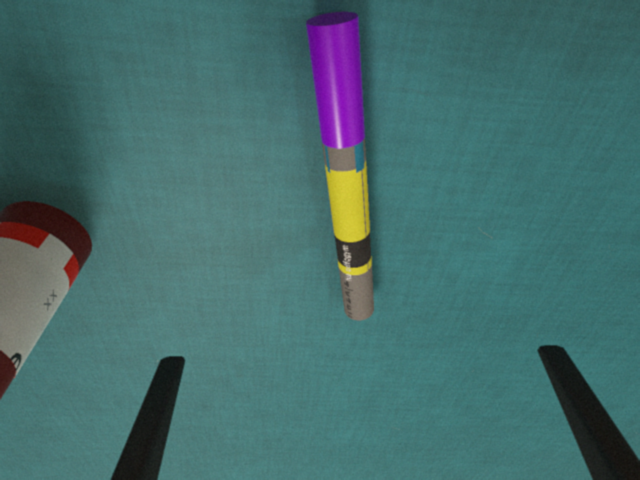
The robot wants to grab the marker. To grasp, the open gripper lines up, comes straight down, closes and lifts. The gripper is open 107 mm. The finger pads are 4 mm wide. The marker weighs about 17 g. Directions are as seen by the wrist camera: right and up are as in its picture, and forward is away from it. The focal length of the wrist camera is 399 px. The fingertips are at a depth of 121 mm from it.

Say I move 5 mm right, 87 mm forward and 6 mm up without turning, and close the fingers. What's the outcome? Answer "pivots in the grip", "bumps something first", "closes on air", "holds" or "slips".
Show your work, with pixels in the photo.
Open fingertips: [251, 298] and [456, 292]
Their height above the table: 7 mm
Way in: clear.
The fingers overlap it by 9 mm from their tips.
Width at the pads: 15 mm
Once gripped, the pads press on it head-on.
Weight: about 17 g
Center of mass: [349, 201], 60 mm horizontally from the middle of where it's gripped
The pads can hold that.
Answer: holds

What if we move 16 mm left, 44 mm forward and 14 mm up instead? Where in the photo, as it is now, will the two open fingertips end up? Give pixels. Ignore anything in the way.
[182, 293] and [440, 286]

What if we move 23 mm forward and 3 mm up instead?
[206, 330] and [502, 321]
